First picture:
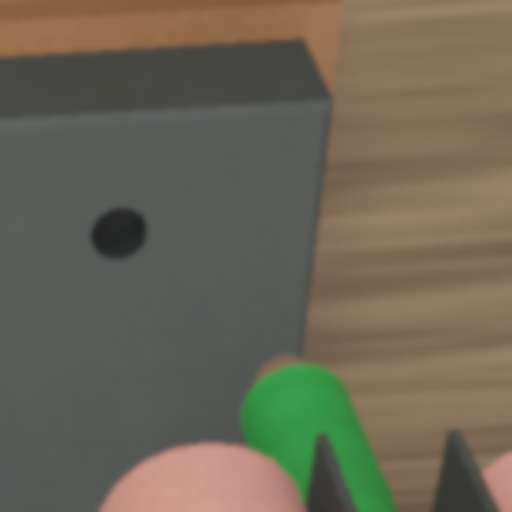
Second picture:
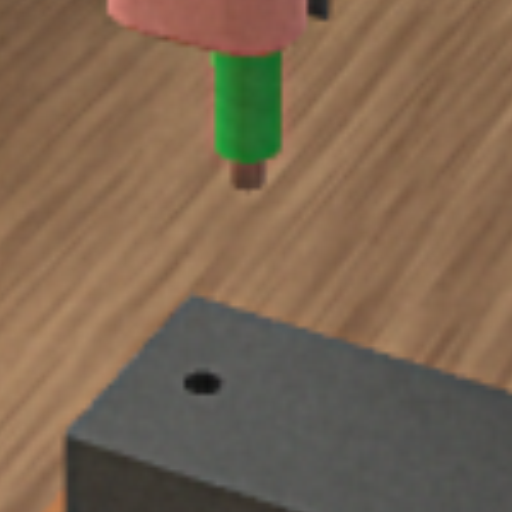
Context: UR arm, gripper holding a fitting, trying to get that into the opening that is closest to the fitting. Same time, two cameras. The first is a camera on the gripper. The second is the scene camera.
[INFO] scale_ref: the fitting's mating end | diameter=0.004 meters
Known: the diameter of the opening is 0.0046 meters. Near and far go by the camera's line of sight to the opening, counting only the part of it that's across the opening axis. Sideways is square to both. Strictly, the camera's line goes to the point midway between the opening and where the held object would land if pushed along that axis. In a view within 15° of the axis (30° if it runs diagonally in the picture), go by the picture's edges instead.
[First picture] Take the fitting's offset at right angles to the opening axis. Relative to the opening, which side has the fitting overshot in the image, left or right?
Right
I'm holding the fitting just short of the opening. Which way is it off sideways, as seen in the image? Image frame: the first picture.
Right.
